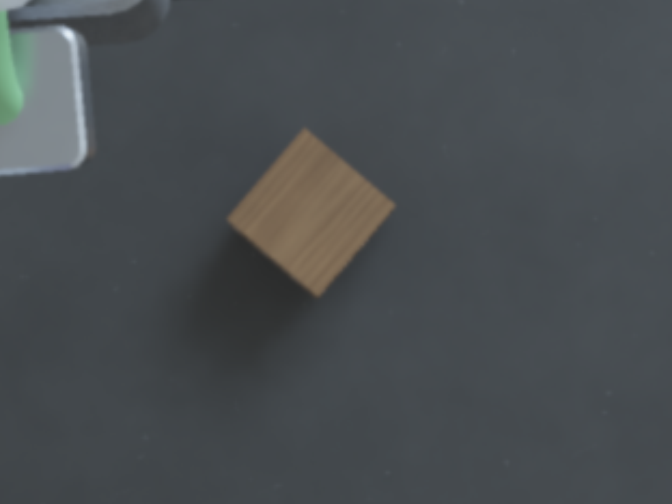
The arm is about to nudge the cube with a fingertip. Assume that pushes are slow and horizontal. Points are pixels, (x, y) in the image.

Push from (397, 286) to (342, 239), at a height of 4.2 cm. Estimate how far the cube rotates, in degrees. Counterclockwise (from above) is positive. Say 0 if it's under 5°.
0
